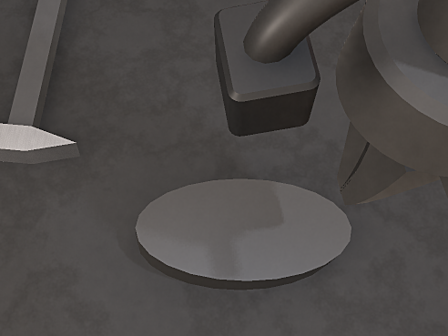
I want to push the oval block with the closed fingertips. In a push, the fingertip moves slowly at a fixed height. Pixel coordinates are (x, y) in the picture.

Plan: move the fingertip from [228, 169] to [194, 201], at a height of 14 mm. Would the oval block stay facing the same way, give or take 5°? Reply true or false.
false
